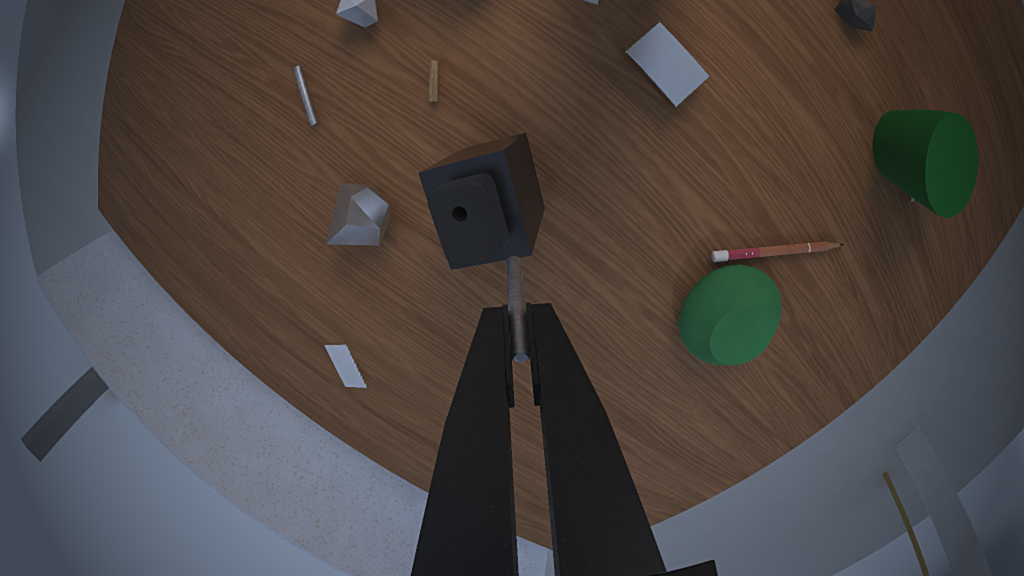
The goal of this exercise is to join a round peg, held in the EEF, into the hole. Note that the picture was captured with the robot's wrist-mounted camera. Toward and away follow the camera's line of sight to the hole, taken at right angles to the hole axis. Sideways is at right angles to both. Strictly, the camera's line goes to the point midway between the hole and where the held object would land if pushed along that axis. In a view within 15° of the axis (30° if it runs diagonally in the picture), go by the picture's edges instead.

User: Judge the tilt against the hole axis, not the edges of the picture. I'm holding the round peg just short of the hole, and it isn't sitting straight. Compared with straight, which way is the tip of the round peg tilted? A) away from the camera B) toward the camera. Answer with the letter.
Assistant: B

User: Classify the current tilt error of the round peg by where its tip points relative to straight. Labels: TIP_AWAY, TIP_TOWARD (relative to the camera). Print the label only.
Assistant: TIP_TOWARD

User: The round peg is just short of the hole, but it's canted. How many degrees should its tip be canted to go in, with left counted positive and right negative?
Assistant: -17.7°

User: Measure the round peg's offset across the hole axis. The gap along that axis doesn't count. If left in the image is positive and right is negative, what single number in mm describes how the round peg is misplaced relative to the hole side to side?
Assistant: -32.5 mm

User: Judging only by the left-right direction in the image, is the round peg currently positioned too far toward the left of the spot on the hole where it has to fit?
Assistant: No

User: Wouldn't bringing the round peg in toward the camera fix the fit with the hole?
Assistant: Yes
